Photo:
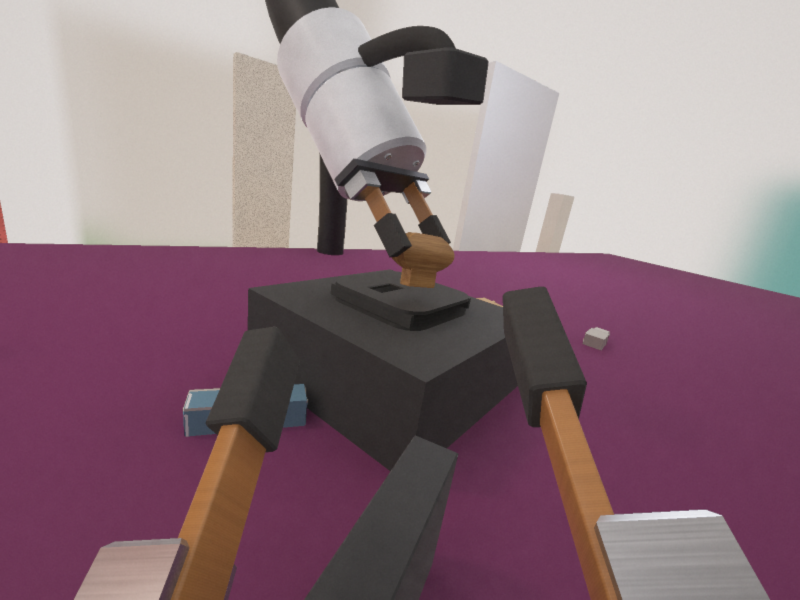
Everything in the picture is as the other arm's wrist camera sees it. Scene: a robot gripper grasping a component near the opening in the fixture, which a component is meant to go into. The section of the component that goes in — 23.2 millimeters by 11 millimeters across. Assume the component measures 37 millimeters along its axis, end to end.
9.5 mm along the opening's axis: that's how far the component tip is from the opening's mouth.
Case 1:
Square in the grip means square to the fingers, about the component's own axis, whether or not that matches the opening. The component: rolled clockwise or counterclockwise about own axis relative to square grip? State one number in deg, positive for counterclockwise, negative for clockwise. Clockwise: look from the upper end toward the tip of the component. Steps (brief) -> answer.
Across its tip, its midline runs from (405, 285) to (428, 287)
Square in the fingers, that would run from (409, 286) to (425, 286)
So it's rolled about 20° clockwise
Answer: -20
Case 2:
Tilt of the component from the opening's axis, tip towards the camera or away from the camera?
towards
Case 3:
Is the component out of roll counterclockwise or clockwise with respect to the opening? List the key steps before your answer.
Across its tip, its midline runs from (405, 285) to (428, 287)
Matched to the opening, that would run from (408, 285) to (425, 286)
So it's rolled about 16° clockwise
Answer: clockwise
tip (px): (417, 286)
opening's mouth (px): (386, 287)
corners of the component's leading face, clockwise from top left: (400, 284), (424, 285), (433, 288), (409, 286)
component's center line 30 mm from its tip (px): (423, 244)
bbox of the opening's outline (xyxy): [367, 283, 403, 292]
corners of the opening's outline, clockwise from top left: (367, 287), (390, 283), (403, 288), (381, 292)
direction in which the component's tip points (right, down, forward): [-0.14, 0.98, 0.13]
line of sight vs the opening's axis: 74°
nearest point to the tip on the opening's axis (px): (387, 275)
